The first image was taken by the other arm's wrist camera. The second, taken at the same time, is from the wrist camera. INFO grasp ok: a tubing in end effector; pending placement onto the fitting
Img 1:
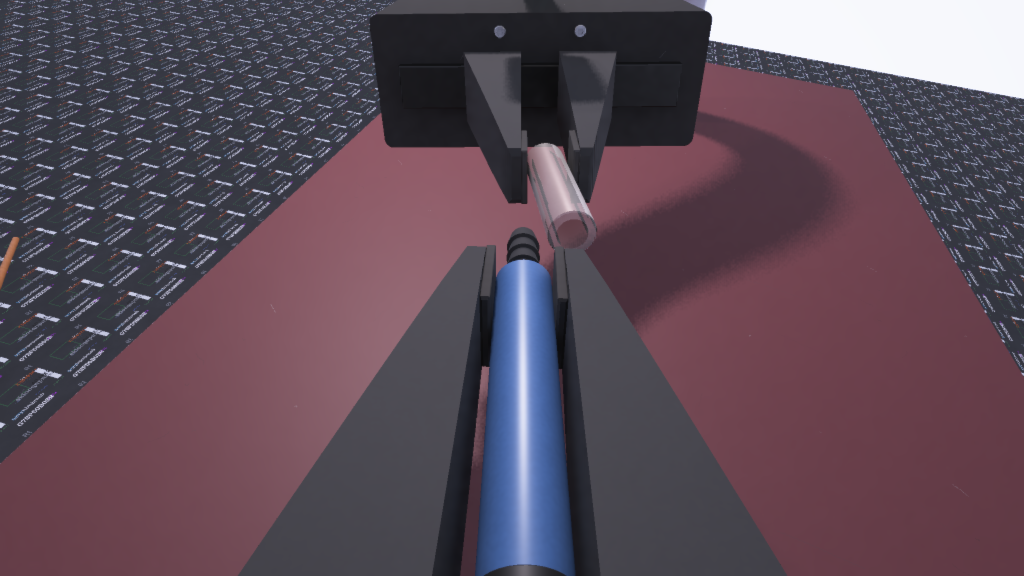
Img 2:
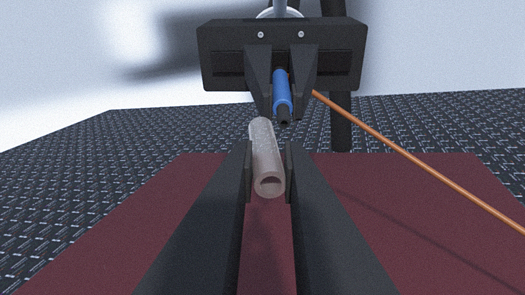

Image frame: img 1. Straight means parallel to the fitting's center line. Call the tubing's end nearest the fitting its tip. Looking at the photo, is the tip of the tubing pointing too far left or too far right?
It's pointing too far right.

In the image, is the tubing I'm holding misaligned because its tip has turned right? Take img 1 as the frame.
Yes

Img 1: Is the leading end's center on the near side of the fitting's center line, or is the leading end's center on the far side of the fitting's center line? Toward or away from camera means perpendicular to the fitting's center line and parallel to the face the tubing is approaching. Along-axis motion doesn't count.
Far side

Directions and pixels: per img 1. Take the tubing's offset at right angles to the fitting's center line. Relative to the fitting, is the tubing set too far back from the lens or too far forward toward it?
Too far back from the lens, 1.8 mm.
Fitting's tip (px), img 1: (523, 238)
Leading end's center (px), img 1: (572, 234)
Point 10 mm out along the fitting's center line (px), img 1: (522, 218)
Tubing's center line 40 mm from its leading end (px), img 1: (547, 170)
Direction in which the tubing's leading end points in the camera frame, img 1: [0.10, 0.55, -0.83]
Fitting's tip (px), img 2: (284, 123)
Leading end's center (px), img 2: (260, 127)
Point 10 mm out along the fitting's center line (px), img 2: (285, 132)
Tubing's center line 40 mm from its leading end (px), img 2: (268, 174)
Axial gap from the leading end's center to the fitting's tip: 3.2 mm
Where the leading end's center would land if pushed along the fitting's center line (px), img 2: (260, 124)
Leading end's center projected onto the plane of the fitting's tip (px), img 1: (573, 240)
